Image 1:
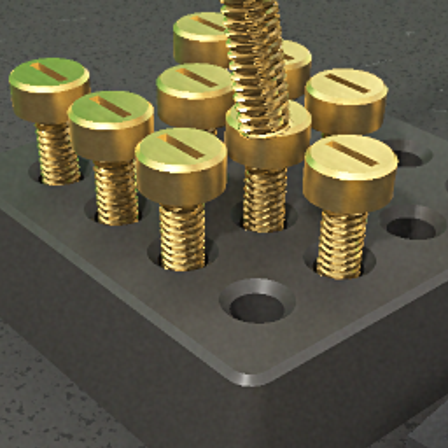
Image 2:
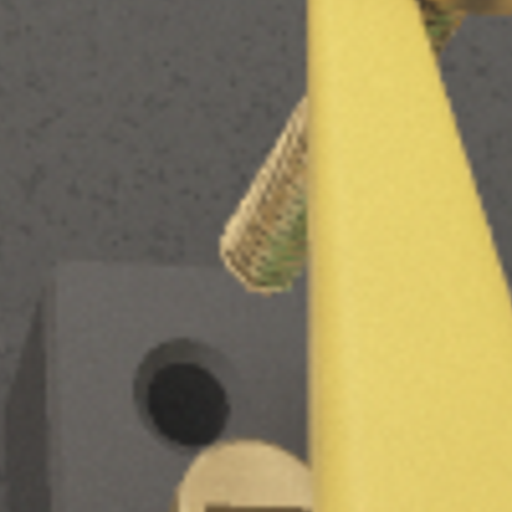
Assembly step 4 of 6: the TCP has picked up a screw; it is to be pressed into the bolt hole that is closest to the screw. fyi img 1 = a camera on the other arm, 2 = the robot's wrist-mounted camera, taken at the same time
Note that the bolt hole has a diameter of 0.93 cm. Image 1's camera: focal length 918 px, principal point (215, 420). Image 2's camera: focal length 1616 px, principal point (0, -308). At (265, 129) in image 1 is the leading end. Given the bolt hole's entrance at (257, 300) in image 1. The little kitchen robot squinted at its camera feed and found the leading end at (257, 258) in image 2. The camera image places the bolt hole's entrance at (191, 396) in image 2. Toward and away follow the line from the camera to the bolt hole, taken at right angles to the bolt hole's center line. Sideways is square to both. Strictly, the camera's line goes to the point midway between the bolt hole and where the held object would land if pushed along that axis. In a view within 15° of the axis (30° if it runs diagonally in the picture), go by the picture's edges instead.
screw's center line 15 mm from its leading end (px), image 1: (251, 23)
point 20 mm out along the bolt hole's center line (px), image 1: (262, 192)
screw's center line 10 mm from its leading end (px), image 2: (295, 197)
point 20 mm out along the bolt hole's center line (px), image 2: (234, 310)
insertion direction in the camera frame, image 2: [-0.13, 0.73, 0.67]
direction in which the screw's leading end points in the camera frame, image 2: [-0.26, 0.78, 0.57]
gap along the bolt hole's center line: 30 mm
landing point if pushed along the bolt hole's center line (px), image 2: (190, 395)
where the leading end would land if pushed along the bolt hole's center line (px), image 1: (257, 300)

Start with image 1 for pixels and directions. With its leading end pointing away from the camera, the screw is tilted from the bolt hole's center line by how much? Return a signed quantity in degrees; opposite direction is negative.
-1.3

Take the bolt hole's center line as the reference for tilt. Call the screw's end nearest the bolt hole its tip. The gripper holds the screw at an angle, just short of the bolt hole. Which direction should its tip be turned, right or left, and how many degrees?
Left, 9.6 degrees

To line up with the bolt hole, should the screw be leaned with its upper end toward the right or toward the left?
Its upper end should be leaned toward the right.

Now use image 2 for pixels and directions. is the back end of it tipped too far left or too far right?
right

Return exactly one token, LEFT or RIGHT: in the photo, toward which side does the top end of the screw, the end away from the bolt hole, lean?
RIGHT

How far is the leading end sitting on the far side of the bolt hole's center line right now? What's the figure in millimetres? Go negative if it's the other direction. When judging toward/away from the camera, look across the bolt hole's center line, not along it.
0
